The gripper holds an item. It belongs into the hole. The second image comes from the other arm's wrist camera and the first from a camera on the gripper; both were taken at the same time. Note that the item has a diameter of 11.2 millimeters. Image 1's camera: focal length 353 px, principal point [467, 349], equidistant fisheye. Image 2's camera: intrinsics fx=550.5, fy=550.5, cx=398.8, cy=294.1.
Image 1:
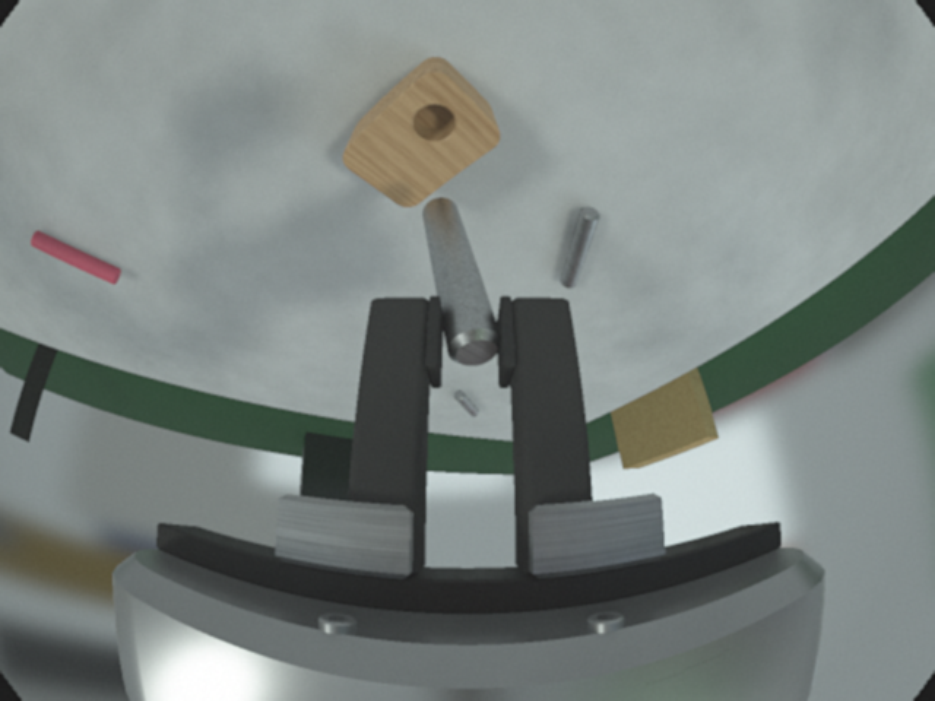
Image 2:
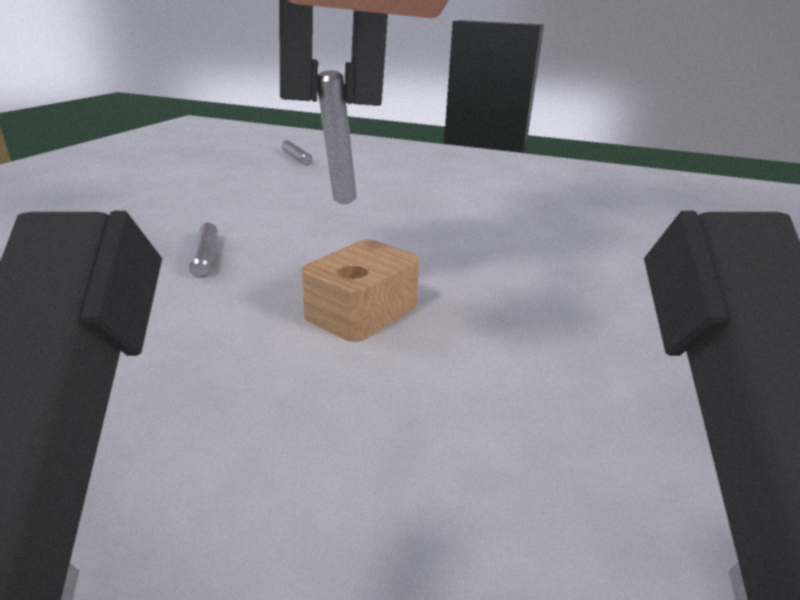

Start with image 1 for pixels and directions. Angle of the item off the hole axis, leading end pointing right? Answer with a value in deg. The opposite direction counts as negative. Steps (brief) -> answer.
Leading end at [439, 210]
50 mm back along its center line: [470, 327]
If it were straight, that would be at [442, 349]
The difference has a component of 26.4 px right
At about 4.64 px/mm, that's 26.4 / 4.64 = 5.7 mm
Its tail end leans asin(5.7 / 50) = 7° that way, so its leading end points left
Answer: -7

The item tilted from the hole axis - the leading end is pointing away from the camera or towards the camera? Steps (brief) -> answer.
If it were straight, the item would be seen about 37° from end-on
It's seen about 29° from end-on
Its tail end leans 37 - 29 = 8° towards the camera, so its leading end points away from the camera
Answer: Away

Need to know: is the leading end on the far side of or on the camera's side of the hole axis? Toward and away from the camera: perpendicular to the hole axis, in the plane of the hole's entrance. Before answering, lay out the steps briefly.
Image 1: leading end at [439, 210], hole at [434, 123]
Image 2: leading end at [345, 200], hole at [352, 271]
Let g be the gap along the axis, d the offset away from image 1's camera, and s the offset to the right in image 1
s ≈ 1.9 mm
In image 1 it looks 27.5 mm out along the axis: 0.39 g + 0.92 d - 0.02 s = 27.5
In image 2 it looks 33.0 mm out along the axis: 0.9 g + 0.44 d - 0.03 s = 33.0
Solving: g = 27.9 mm, d = 18.1 mm
Answer: Far side
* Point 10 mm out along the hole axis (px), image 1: [433, 135]
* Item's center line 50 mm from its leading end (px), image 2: [331, 90]
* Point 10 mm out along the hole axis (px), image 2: [352, 251]
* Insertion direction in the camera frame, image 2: [-0.04, 0.88, 0.48]
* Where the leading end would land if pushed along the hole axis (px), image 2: [345, 254]
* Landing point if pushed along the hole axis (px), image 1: [439, 167]
